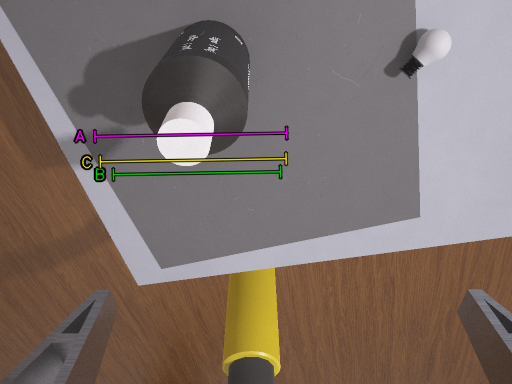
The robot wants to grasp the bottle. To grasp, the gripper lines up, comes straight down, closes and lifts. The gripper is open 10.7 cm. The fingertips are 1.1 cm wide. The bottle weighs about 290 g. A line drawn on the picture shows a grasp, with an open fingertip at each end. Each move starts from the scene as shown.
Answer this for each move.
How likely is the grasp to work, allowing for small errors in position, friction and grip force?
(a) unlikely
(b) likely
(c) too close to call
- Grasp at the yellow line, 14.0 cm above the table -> a
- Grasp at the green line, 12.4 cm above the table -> a
